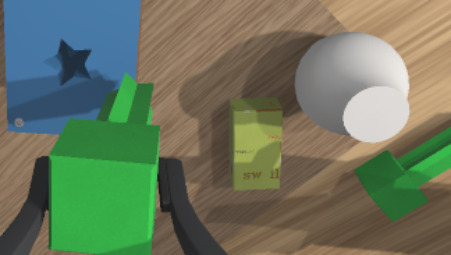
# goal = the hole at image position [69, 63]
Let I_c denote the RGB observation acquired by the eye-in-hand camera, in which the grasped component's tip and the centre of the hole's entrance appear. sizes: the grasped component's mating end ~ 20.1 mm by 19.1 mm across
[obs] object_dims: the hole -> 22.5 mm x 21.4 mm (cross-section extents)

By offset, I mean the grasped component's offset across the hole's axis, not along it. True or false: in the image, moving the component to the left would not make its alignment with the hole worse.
True

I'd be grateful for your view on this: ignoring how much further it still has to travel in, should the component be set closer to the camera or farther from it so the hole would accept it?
closer

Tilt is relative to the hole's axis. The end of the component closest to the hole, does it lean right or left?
It leans right.

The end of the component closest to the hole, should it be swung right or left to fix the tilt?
It should be swung left.

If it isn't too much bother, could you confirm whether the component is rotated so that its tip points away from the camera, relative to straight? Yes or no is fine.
Yes

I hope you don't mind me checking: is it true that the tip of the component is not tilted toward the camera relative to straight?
Yes

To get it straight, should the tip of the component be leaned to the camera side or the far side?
Lean it 7° to the camera side.
